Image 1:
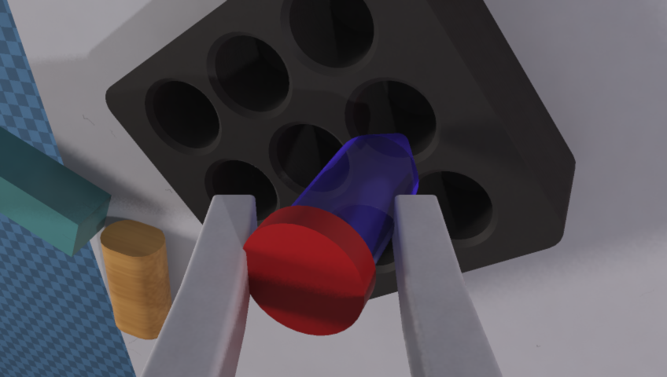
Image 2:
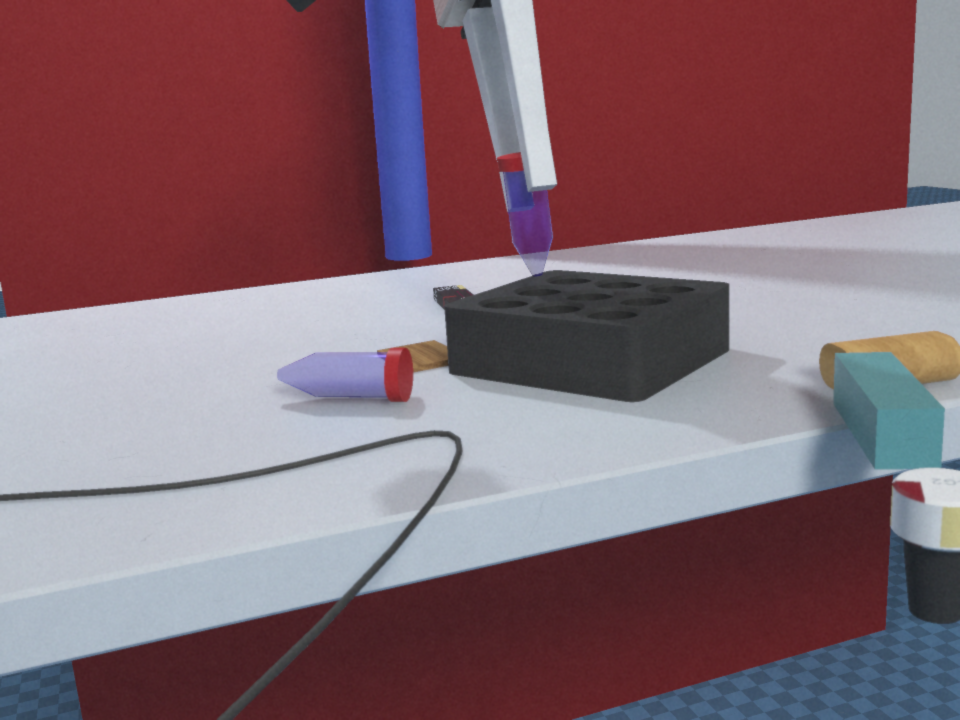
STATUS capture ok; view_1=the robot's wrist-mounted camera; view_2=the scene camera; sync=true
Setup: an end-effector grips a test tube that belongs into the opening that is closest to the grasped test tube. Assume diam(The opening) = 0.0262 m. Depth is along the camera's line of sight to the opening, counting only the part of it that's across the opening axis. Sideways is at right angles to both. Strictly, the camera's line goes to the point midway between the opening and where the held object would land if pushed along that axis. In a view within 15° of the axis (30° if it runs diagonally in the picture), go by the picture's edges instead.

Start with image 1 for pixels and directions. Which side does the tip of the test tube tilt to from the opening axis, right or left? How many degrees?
3° right

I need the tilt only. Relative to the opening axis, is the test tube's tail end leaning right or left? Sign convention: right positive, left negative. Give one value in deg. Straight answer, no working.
-3

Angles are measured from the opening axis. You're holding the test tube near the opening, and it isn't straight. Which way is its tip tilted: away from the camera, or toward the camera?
away

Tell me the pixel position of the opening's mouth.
(391, 123)

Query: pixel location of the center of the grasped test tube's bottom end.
(399, 142)

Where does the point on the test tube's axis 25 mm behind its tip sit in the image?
(370, 182)

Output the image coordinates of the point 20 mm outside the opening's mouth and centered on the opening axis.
(370, 157)

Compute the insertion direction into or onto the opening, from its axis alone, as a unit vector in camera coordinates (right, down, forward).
[0.36, -0.54, 0.76]

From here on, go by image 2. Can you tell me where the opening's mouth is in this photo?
(539, 290)

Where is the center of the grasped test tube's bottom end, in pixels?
(537, 275)

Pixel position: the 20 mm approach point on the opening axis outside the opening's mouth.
(537, 256)

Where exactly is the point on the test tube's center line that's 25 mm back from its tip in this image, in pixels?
(531, 232)

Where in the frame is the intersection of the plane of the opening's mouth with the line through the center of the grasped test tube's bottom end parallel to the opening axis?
(537, 288)

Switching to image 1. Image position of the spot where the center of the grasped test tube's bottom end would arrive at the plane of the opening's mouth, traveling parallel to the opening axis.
(406, 129)

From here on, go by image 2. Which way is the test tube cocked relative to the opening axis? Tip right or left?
right

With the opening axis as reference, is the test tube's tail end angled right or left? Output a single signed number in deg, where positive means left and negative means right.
5
